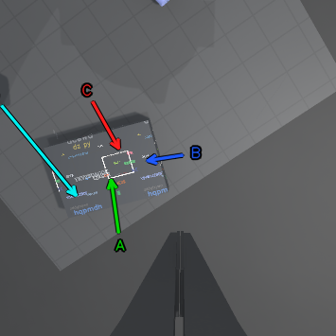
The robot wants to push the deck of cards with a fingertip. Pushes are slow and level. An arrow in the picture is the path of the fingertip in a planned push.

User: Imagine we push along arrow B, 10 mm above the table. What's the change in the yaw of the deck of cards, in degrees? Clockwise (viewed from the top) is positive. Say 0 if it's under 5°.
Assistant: 0
